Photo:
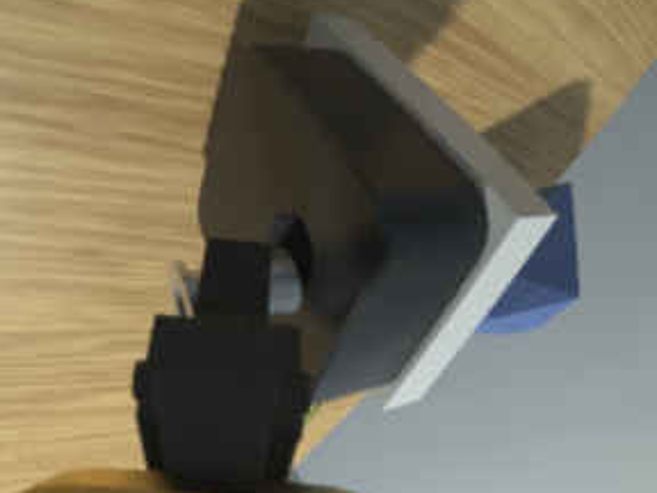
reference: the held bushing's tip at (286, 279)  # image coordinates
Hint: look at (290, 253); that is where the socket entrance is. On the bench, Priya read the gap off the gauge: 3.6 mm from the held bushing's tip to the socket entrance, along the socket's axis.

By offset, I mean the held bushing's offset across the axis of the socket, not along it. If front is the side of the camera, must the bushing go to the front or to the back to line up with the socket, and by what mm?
To the back, 3.0 mm.

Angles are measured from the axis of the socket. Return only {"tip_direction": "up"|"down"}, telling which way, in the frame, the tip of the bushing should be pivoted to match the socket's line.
{"tip_direction": "down"}

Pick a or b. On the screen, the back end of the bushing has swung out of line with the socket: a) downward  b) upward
a

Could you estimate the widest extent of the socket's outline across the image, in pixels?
78

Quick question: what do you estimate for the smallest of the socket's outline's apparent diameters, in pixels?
38

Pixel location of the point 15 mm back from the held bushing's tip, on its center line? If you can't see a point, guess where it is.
(222, 296)

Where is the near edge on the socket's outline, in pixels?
(310, 249)

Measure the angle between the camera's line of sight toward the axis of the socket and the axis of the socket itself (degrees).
61

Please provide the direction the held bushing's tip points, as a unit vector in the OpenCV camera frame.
[0.89, -0.24, 0.38]

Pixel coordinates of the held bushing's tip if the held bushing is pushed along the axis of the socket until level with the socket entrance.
(300, 277)
